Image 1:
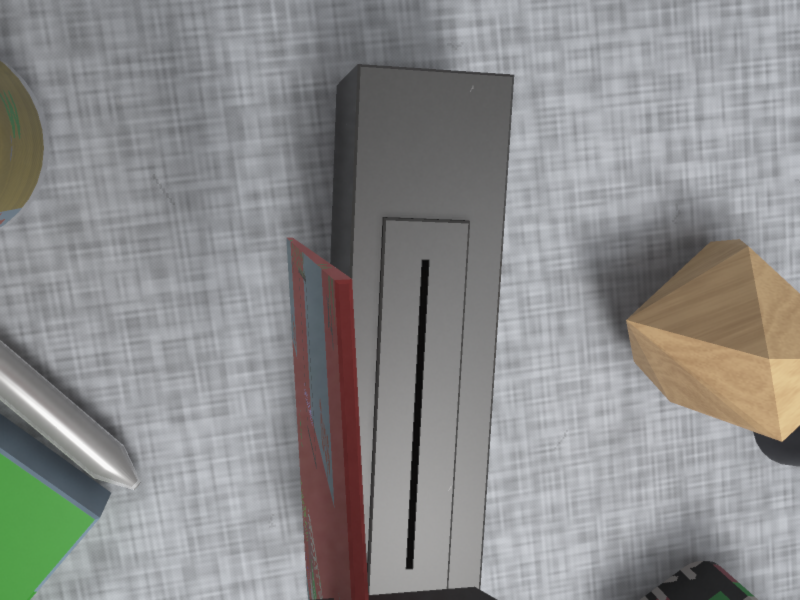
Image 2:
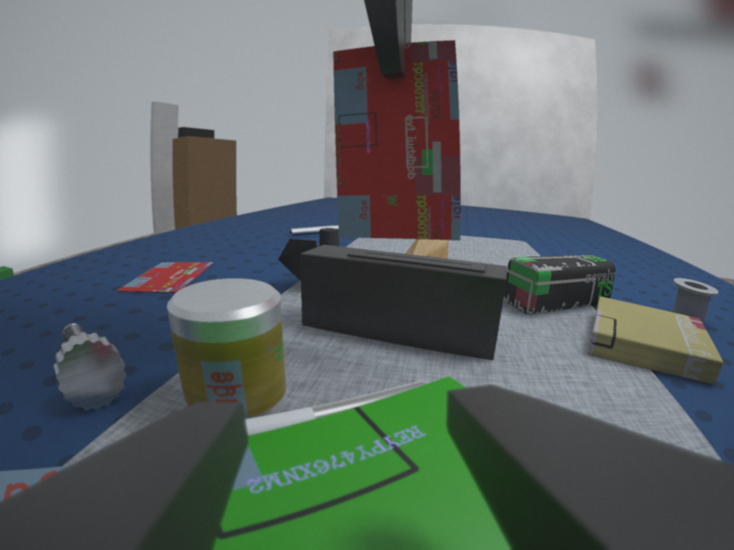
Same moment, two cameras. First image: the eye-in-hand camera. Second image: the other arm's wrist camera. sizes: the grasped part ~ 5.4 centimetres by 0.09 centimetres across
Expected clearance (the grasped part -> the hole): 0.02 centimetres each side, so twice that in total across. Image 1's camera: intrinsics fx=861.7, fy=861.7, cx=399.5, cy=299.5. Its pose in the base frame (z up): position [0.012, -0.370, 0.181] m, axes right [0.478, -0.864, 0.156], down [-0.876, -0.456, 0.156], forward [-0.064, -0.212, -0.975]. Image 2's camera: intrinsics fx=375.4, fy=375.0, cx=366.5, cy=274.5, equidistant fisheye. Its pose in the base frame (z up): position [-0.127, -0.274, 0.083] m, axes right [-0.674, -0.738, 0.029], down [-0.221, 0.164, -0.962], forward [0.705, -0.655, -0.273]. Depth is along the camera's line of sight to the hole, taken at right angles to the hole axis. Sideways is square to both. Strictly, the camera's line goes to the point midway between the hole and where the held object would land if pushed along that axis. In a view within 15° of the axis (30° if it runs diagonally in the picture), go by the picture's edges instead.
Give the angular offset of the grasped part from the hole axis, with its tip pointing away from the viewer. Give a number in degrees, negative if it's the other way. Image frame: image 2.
-1

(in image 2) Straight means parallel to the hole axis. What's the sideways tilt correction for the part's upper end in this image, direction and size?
Right, 3°

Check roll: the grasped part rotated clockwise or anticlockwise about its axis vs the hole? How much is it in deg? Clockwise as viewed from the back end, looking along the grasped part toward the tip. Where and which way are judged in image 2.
Anticlockwise, 5 degrees

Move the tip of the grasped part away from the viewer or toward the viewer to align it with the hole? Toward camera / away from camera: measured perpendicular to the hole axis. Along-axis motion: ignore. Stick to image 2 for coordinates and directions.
Away

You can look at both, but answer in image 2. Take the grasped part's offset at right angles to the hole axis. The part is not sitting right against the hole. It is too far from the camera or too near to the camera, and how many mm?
Too near to the camera, by 19 mm.
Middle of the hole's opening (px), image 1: [417, 418]
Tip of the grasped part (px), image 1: [299, 416]
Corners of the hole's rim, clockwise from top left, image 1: [421, 265], [429, 265], [413, 564], [405, 564]
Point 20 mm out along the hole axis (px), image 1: [441, 458]
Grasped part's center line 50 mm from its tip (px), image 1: [322, 537]
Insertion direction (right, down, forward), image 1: [-0.16, -0.16, 0.98]
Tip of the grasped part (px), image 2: [397, 238]
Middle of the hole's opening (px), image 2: [416, 258]
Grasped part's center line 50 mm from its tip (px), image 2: [395, 122]
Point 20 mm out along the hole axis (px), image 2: [419, 217]
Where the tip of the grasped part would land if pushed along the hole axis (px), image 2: [396, 266]
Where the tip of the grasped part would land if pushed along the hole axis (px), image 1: [296, 394]

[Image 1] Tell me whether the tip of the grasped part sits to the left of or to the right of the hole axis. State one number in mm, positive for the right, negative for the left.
-17

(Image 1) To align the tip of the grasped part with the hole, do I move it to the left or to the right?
Right
